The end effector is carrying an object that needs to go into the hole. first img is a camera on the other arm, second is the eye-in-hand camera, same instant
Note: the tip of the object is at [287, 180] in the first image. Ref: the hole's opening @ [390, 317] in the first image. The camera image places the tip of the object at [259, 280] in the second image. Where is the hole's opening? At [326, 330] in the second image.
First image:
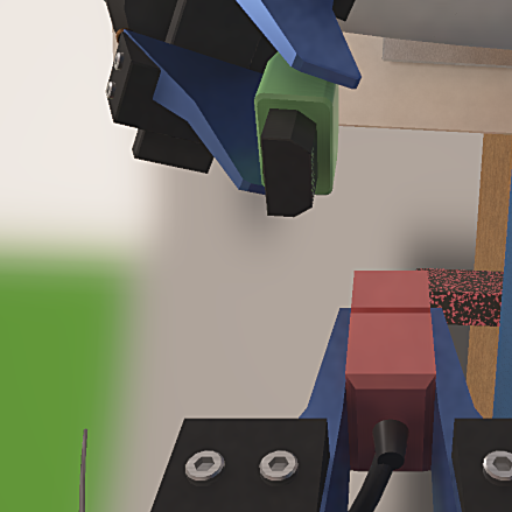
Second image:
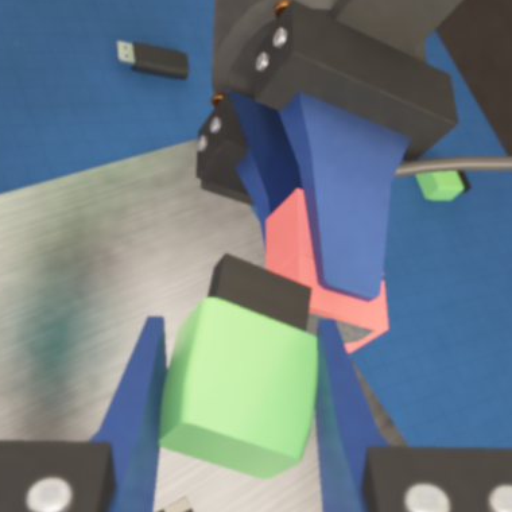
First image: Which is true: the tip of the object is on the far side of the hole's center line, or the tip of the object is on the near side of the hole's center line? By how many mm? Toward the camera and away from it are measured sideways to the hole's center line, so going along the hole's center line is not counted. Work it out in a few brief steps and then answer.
The first image: leading end at [287, 180], hole at [390, 317]
The second image: leading end at [259, 280], hole at [326, 330]
Let g be the gap along the axis, d the offset away from the first image's camera, and s the offset to the right in the first image
s ≈ -23.1 mm
In the first image it looks 25.5 mm out along the axis: 0.6 g - 0.79 d - 0.12 s = 25.5
In the second image it looks -9.4 mm out along the axis: 0.9 g + 0.2 d + 0.4 s = -9.4
Solving: g = 5.3 mm, d = -24.7 mm
Answer: near side, 24.7 mm
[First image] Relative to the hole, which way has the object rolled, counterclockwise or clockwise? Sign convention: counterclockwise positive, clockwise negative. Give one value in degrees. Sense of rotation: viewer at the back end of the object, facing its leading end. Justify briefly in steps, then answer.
Across its leading end, its midline runs from [263, 179] to [311, 182]
Matched to the hole, that would run from [263, 180] to [311, 180]
So it's rolled about 4° counterclockwise
Answer: 4
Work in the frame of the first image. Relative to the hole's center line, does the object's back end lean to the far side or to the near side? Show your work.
Leading end at [287, 180]
30 mm back along its center line: [305, 103]
If it were straight, that would be at [305, 124]
The difference has a component of 21.1 px to the near side
At about 4.38 px/mm, that's 21.1 / 4.38 = 4.8 mm
Its back end leans asin(4.8 / 30) = 9° that way, so its leading end points to the far side
Answer: near side
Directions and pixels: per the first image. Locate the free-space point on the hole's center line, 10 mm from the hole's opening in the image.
[390, 289]
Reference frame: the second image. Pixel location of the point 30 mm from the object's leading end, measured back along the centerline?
[231, 434]
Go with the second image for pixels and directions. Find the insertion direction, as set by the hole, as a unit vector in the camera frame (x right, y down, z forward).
[0.01, -0.88, 0.47]
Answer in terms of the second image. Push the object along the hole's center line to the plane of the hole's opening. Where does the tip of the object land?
[259, 256]
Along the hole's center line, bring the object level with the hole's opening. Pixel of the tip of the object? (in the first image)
[283, 192]
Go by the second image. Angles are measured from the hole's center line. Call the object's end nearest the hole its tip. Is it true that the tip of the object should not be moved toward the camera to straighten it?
No
